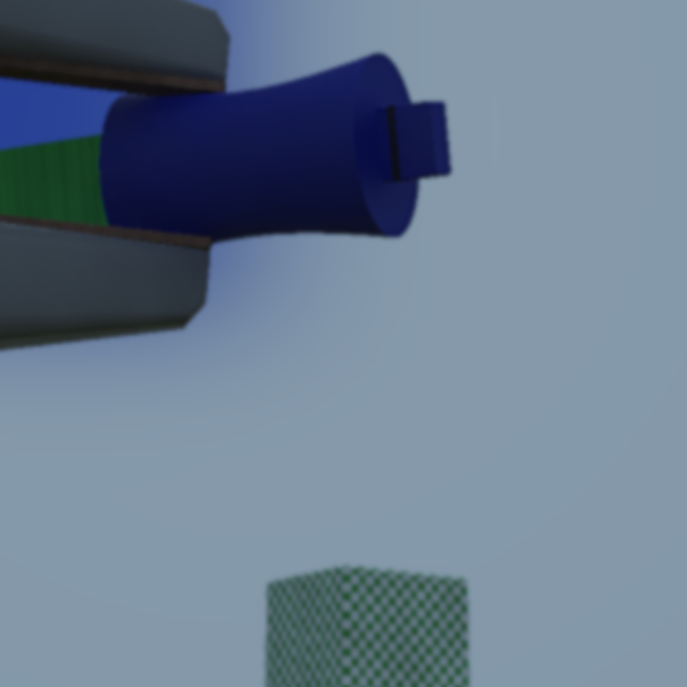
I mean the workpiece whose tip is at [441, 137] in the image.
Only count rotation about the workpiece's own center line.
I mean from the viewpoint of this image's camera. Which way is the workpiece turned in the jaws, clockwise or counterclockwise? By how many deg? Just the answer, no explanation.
counterclockwise, 15.2°
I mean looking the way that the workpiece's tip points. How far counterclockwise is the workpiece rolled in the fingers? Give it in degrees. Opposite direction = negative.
-15.2
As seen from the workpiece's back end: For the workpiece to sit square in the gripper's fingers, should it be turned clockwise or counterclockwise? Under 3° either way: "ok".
counterclockwise
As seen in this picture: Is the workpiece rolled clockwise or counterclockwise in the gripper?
counterclockwise
